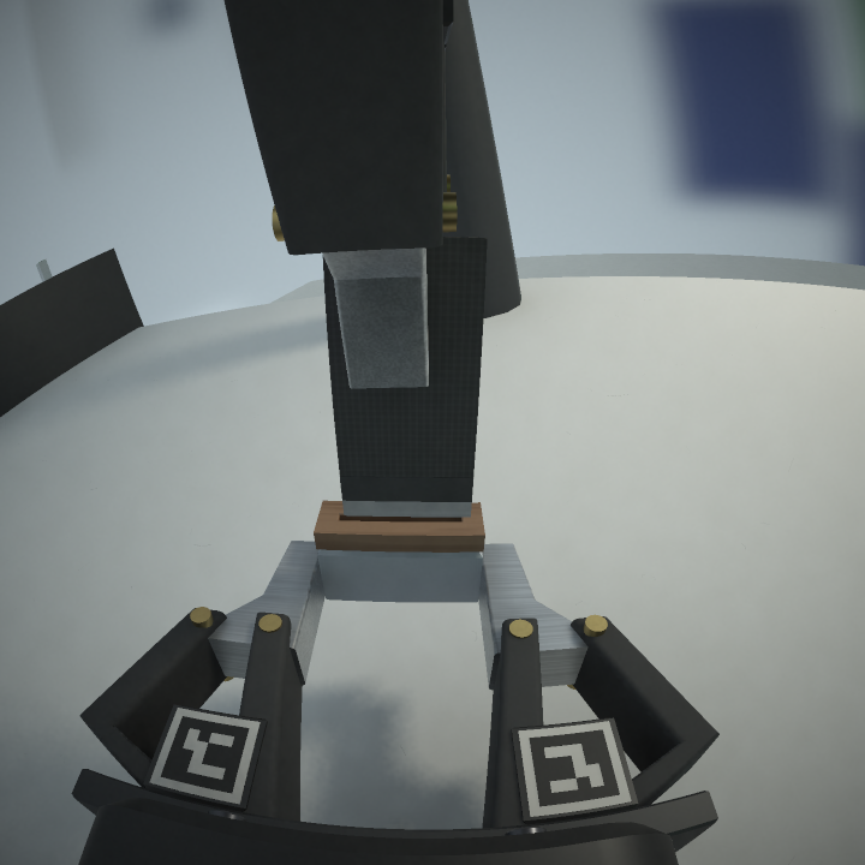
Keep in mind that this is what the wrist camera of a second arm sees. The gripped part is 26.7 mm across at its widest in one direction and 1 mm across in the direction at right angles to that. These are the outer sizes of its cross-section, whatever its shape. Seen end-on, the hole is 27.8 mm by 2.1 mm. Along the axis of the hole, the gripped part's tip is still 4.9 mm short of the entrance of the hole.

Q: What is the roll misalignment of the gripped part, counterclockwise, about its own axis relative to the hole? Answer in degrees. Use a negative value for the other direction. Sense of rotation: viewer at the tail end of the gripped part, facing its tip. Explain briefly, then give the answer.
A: Across its tip, its midline runs from (345, 514) to (469, 515)
Matched to the hole, that would run from (345, 514) to (469, 515)
So it's rolled about 0°
So: 0
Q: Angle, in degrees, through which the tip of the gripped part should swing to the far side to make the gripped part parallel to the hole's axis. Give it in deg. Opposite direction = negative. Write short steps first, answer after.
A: If it were straight, the gripped part would be seen about 51° from end-on
It's seen about 51° from end-on
Its tail end leans 51 - 51 = 0°
So: 0
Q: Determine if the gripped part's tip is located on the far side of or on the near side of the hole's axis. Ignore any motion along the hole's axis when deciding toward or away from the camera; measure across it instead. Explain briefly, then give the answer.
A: Tip at (407, 515), hole at (399, 517)
Gap along the axis ≈ 4.9 mm
Pushed straight in, it lands at (407, 532)
Its miss has a component of 15.0 px to the near side
Scale that way ≈ 2.92 px/mm
Offset = 15.0 / 2.92 = 5.1 mm
So: Near side
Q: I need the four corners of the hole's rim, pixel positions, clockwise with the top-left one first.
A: (339, 513), (461, 515), (461, 521), (338, 519)
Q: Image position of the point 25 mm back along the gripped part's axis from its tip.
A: (405, 408)
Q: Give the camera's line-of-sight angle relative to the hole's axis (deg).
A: 51°
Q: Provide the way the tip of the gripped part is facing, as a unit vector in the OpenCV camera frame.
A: [-0.01, 0.87, 0.49]
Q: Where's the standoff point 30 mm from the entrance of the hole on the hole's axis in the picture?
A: (396, 395)
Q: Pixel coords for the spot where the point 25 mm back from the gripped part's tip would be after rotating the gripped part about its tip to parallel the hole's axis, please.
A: (405, 408)
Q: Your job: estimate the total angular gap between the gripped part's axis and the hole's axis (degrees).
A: 0°
